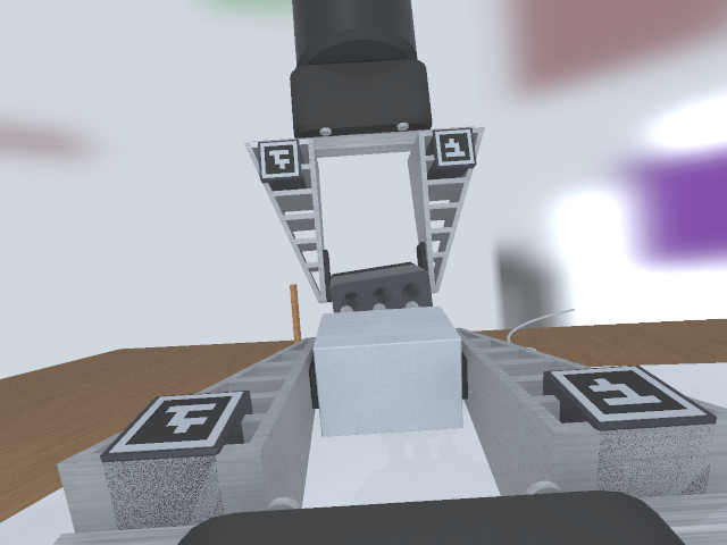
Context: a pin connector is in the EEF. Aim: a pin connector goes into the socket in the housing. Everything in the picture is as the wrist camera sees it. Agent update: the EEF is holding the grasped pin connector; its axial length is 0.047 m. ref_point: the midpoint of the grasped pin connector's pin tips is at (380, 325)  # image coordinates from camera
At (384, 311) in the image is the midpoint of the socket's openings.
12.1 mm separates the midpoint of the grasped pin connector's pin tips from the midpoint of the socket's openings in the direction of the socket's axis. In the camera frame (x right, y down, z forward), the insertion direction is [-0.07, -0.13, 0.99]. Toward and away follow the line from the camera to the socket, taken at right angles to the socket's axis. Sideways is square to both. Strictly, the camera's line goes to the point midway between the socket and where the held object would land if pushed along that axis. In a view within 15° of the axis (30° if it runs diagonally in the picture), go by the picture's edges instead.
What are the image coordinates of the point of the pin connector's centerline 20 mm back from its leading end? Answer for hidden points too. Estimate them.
(383, 346)
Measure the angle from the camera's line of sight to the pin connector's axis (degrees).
20.6
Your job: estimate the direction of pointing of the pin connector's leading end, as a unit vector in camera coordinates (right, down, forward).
[-0.01, -0.21, 0.98]
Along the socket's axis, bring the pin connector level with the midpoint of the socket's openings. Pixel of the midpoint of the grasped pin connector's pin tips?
(376, 316)
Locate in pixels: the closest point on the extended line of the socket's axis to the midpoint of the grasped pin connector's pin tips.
(388, 319)
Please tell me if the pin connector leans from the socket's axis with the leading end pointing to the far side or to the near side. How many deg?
2.7° to the near side
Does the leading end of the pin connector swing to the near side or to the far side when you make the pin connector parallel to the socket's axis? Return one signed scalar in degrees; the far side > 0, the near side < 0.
2.7
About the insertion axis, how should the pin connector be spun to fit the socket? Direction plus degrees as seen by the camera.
CCW 4.4°
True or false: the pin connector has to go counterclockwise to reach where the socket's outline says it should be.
True.
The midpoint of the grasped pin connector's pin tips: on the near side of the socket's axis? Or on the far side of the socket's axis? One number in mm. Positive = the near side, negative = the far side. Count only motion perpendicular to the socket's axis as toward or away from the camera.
-0.7
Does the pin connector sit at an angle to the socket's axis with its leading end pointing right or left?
Right
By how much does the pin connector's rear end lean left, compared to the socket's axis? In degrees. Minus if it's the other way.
5.5
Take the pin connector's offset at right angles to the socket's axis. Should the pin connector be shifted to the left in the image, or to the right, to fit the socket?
It should be shifted to the right.
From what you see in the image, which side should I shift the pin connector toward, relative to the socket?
The right
